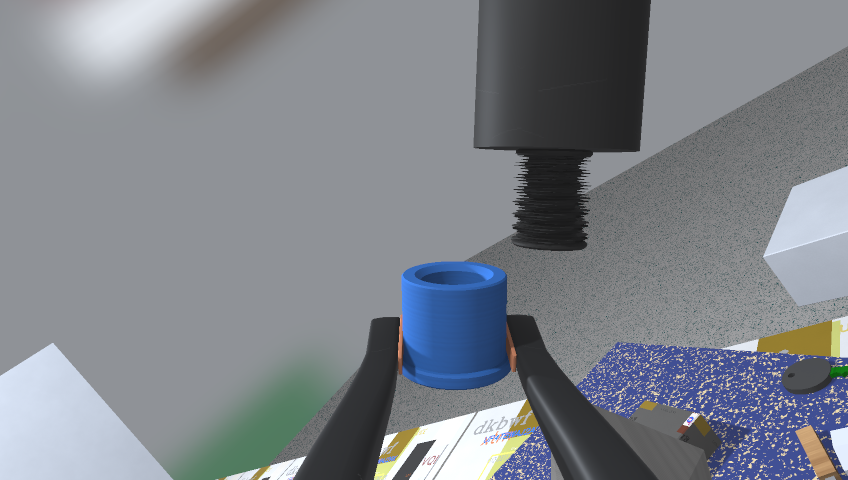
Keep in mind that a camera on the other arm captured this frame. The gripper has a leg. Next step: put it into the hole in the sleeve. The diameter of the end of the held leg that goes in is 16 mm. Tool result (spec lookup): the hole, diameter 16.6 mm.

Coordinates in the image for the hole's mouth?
(453, 273)
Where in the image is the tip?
(548, 245)
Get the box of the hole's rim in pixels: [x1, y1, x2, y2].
[421, 265, 487, 282]
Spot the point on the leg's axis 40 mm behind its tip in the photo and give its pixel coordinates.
(559, 46)
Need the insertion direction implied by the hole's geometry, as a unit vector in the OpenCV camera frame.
[0.02, 0.98, 0.21]
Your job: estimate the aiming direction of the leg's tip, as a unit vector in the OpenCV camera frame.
[-0.03, 0.99, 0.13]
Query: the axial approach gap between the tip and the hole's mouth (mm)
12 mm
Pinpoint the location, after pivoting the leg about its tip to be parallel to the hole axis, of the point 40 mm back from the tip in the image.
(554, 43)
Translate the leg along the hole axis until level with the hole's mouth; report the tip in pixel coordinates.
(547, 299)
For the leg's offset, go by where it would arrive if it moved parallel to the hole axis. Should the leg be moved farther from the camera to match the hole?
Yes
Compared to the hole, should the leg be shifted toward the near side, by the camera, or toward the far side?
Toward the far side, 19 mm.
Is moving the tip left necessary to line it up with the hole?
yes
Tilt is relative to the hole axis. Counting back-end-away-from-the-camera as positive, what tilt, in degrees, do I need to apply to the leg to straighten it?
-4 degrees
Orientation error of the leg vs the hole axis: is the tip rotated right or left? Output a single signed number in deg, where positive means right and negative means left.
-2
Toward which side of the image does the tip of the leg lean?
Left
